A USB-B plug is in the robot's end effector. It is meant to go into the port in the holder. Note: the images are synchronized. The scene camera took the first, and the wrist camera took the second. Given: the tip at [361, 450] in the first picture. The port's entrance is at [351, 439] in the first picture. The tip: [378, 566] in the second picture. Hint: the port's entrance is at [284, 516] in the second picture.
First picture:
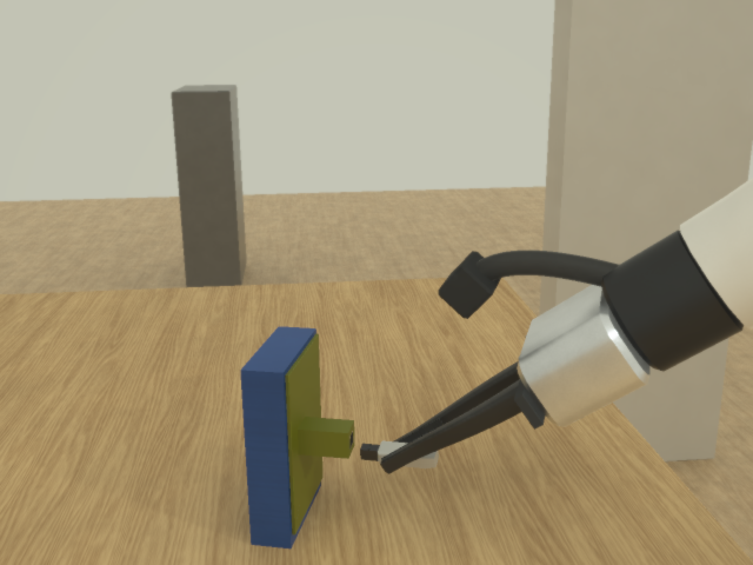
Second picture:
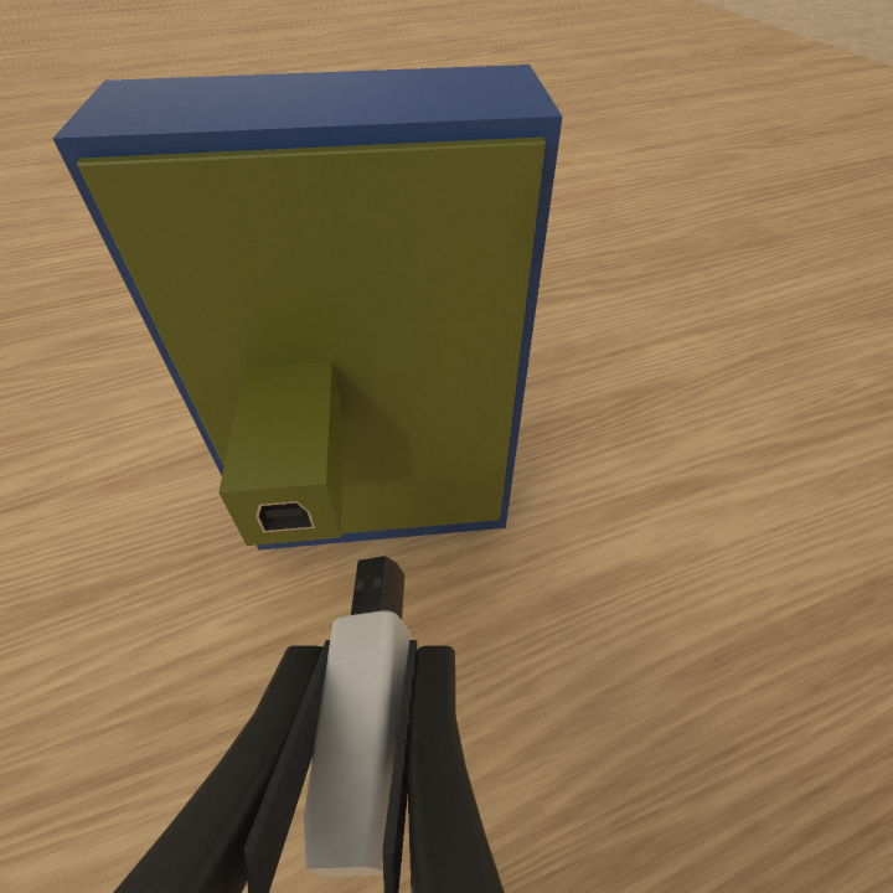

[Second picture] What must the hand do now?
Tilt the USB-B plug's tail end 6° right, pivoting on its tip. Roll it 17° clockwise, as seen from its tail end. Move the USB-B plug 17.4 mm left and 12.4 mm towards the camera. Then slide it straight in.
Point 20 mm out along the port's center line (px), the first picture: [384, 441]
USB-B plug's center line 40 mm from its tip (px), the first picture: [424, 456]
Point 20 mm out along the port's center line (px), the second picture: [272, 627]
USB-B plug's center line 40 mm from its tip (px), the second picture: [354, 809]
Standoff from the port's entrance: 3.0 mm
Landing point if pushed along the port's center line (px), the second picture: [378, 553]
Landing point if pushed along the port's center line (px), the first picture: [357, 450]

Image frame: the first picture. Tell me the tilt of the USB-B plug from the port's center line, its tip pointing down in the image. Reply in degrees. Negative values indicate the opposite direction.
-1

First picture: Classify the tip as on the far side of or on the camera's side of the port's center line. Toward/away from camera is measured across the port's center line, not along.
Far side

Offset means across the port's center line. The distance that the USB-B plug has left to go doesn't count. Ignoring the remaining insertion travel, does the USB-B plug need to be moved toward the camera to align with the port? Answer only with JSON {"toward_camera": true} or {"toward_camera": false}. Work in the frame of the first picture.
{"toward_camera": true}

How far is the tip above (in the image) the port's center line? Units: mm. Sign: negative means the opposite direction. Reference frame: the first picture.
-6.3

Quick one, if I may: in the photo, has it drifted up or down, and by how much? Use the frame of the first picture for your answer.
Down, 6.3 mm
